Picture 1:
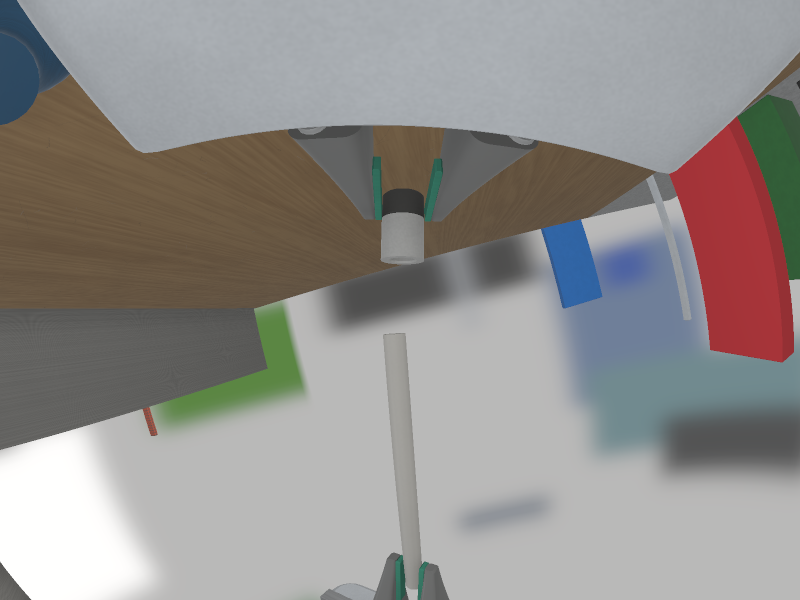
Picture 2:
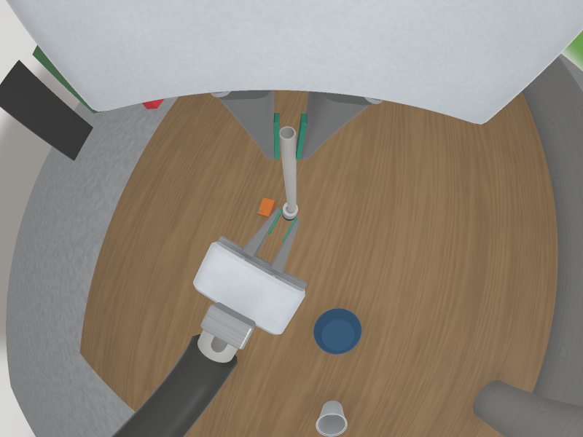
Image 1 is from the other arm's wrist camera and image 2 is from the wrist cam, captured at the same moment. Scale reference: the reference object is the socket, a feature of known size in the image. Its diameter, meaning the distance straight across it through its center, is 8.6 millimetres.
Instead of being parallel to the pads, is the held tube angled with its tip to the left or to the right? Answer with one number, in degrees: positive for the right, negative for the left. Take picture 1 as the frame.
-4.4

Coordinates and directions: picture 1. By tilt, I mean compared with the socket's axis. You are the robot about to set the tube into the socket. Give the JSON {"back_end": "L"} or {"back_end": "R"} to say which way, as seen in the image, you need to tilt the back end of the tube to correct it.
{"back_end": "L"}

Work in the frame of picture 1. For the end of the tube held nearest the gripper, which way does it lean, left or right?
right

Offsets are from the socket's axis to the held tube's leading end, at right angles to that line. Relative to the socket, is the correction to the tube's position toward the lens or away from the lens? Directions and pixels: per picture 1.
Away from the lens

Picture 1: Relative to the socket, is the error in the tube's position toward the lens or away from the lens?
Toward the lens
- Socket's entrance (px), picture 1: (402, 260)
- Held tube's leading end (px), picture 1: (394, 333)
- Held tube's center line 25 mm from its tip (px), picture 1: (399, 408)
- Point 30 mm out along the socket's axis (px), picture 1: (401, 348)
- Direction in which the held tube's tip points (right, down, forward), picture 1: [-0.07, -1.00, 0.06]
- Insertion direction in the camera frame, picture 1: [0.02, -1.00, 0.07]
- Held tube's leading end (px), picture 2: (292, 207)
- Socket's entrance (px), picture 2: (290, 208)
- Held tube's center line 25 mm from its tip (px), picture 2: (291, 198)
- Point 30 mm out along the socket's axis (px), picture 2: (292, 200)
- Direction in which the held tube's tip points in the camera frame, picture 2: [0.02, 0.24, 0.97]
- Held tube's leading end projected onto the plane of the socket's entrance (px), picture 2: (290, 213)
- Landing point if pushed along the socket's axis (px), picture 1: (395, 257)

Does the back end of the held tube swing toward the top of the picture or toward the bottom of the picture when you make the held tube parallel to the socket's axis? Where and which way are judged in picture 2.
Down

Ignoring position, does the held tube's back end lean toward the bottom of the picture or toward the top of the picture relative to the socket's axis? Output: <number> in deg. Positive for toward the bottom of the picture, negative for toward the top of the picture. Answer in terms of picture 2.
-2.5
